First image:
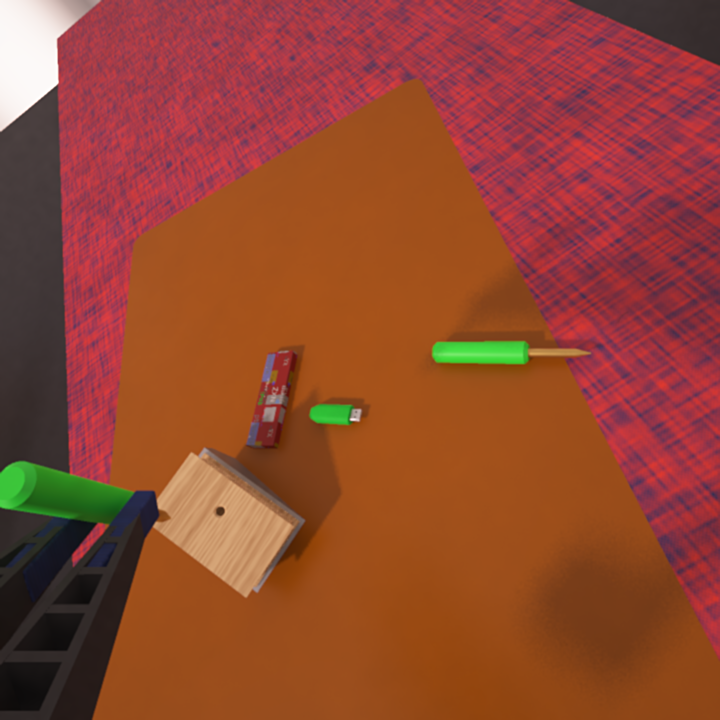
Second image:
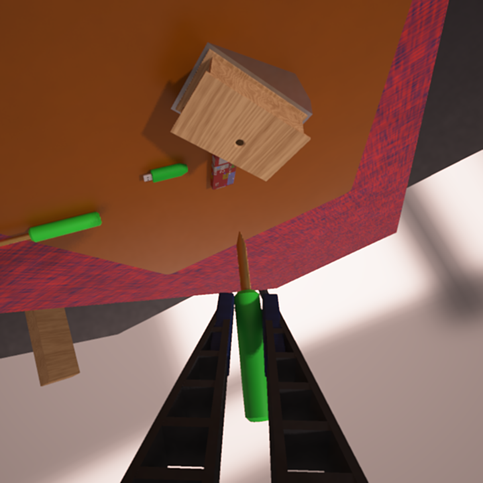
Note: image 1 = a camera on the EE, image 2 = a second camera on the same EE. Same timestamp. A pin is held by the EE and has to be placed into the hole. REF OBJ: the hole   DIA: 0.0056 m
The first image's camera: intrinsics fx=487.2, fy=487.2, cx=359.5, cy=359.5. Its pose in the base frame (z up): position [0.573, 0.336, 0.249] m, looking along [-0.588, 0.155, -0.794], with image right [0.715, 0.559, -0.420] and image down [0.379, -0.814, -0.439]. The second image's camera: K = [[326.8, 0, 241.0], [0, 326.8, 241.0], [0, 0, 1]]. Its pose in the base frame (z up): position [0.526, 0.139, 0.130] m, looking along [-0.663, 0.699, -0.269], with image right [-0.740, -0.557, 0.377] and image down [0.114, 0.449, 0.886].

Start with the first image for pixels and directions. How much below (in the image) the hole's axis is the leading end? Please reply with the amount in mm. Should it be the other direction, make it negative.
-4.0
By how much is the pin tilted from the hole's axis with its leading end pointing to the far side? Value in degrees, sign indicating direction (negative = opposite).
-3.5
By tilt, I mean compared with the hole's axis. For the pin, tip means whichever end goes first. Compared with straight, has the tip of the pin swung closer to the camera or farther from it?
closer
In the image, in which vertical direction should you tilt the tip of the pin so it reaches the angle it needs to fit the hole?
Up
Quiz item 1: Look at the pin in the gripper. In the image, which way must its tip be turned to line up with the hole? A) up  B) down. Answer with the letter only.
A
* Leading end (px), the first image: [170, 518]
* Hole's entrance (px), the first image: [219, 511]
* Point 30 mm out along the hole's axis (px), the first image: [202, 517]
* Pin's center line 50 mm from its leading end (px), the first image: [102, 503]
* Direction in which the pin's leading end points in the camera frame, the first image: [0.15, 0.40, 0.90]
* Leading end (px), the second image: [239, 231]
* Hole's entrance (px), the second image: [239, 143]
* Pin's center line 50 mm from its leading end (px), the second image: [249, 324]
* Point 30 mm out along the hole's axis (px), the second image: [238, 176]
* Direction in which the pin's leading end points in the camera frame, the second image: [-0.10, -0.93, 0.36]
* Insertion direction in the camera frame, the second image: [0.03, -0.83, 0.56]
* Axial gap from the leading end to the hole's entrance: 68.5 mm
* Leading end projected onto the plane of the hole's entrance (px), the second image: [242, 148]
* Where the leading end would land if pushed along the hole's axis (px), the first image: [217, 505]
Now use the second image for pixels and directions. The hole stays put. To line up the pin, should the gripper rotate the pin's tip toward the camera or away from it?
Rotate the tip 12.1° away from the camera.
